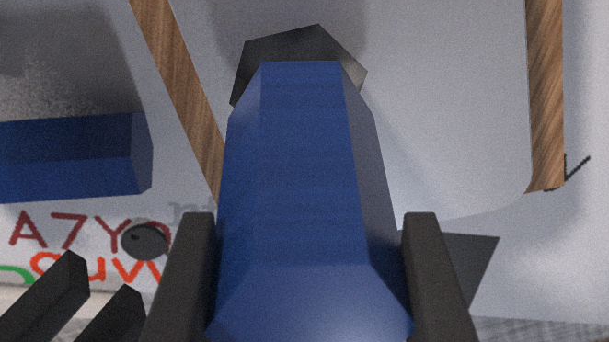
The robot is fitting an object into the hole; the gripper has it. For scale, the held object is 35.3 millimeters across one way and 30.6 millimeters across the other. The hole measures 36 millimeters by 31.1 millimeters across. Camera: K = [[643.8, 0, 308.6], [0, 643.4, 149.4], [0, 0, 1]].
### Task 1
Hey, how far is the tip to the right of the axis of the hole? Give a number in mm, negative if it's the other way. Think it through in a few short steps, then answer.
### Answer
Tip at (301, 116), hole at (297, 87)
Gap along the axis ≈ 8.2 mm
Pushed straight in, it lands at (300, 99)
Its miss has a component of 1.9 px right
Scale that way ≈ 3.97 px/mm
Offset = 1.9 / 3.97 = 0.5 mm
Answer: 0.5
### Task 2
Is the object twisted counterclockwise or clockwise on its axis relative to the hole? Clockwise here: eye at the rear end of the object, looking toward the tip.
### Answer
clockwise
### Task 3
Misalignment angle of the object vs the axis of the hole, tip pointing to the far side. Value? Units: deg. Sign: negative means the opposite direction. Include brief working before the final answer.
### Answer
Tip at (301, 116)
50 mm back along its center line: (308, 270)
If it were straight, that would be at (309, 266)
The difference has a component of 3.4 px to the far side
At about 3.91 px/mm, that's 3.4 / 3.91 = 0.9 mm
Its rear end leans asin(0.9 / 50) = 1° that way, so its tip points to the near side
Answer: -1
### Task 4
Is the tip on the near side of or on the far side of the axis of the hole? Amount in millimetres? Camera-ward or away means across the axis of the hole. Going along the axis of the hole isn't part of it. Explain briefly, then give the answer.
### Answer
Tip at (301, 116), hole at (297, 87)
Gap along the axis ≈ 8.2 mm
Pushed straight in, it lands at (300, 99)
Its miss has a component of 11.7 px to the far side
Scale that way ≈ 3.43 px/mm
Offset = 11.7 / 3.43 = 3.4 mm
Answer: far side, 3.4 mm
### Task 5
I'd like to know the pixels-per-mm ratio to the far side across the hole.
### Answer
3.5
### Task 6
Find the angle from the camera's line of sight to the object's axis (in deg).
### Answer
34°
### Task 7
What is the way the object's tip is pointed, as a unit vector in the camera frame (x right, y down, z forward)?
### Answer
[-0.04, -0.60, 0.80]
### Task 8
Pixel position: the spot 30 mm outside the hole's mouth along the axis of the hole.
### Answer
(301, 158)
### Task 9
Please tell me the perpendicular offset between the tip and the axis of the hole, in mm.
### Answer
3.4 mm
